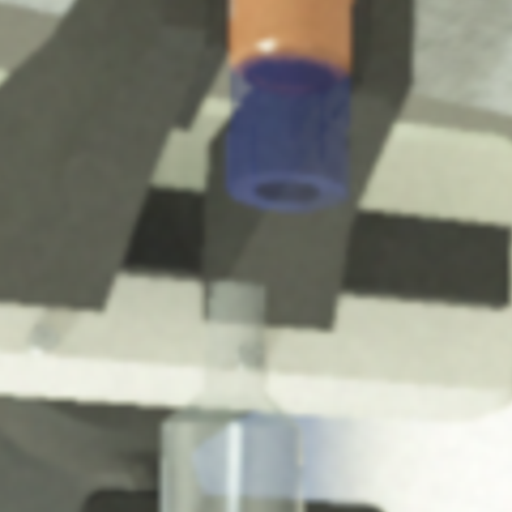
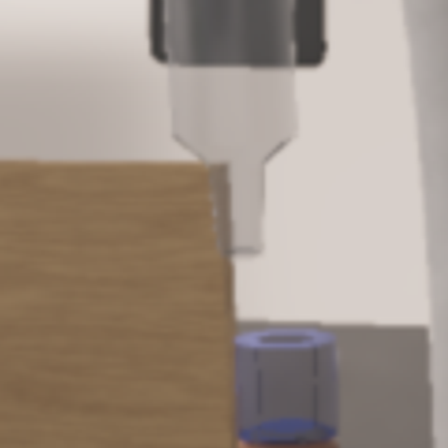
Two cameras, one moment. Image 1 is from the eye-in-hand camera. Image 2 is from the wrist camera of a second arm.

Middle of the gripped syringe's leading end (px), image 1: [237, 285]
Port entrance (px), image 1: [288, 192]
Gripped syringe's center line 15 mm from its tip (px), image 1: [233, 449]
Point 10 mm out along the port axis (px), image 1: [286, 299]
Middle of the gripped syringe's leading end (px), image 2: [240, 254]
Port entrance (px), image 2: [285, 338]
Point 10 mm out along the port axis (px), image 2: [282, 247]
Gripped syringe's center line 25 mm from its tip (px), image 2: [229, 15]
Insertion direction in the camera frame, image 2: [0.00, 0.98, 0.20]
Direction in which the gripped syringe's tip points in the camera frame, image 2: [-0.02, 0.94, 0.34]
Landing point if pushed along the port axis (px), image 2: [243, 338]
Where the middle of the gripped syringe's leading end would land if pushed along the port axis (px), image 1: [239, 185]
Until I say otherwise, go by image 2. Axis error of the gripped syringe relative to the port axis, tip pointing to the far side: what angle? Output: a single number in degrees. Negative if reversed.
8.2
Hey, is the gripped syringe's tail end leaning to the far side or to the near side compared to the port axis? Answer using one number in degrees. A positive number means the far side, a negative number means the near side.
-8.2
